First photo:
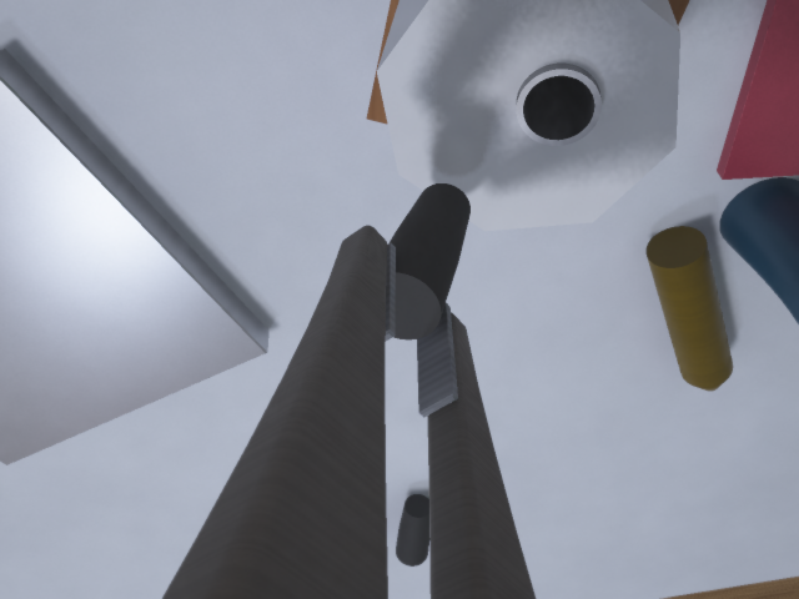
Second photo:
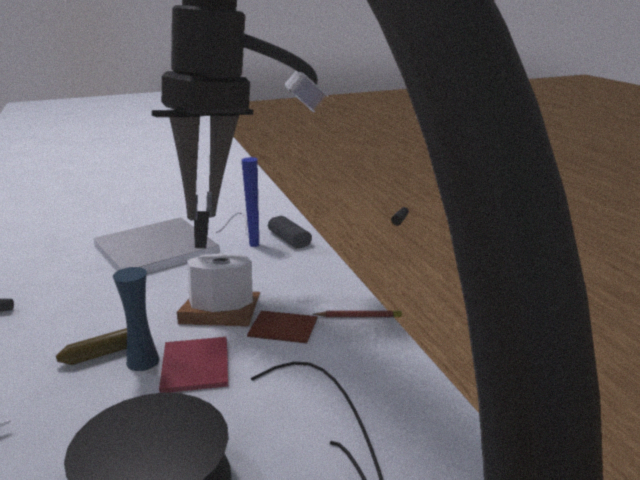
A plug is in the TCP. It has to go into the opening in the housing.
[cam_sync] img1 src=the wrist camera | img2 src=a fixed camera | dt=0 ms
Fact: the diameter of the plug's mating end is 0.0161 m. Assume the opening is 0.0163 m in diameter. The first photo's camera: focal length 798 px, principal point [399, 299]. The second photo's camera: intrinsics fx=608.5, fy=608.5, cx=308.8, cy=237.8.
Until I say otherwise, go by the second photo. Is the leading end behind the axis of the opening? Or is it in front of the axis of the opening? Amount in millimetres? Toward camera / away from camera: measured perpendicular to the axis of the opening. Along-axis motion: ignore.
26 mm behind
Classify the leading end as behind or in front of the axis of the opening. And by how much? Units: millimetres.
26 mm behind
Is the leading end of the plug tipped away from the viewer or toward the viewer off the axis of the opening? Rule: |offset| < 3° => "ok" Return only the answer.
Toward
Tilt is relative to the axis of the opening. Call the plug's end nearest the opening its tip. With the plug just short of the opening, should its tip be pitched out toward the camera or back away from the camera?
Back away from the camera
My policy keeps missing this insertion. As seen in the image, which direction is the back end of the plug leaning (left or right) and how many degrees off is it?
Right, 4 degrees
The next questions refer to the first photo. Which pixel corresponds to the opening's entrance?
[558, 108]
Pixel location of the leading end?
[444, 207]
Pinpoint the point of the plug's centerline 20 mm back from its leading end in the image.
[425, 250]
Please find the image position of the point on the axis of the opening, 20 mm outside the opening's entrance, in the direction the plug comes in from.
[561, 152]
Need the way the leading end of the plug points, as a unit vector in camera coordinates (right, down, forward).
[0.26, -0.58, 0.78]
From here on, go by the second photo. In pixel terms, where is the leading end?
[200, 247]
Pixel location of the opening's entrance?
[221, 259]
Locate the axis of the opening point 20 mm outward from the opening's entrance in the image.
[220, 242]
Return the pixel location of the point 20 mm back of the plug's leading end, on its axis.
[201, 230]
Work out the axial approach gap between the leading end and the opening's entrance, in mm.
8
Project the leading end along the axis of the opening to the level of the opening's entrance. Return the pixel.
[200, 254]
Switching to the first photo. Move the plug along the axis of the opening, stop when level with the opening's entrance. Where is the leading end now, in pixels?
[446, 189]
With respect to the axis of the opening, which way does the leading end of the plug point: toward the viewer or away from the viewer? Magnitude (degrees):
4° away
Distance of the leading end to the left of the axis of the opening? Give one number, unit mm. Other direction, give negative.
26
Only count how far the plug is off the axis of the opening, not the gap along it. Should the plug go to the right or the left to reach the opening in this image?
The right
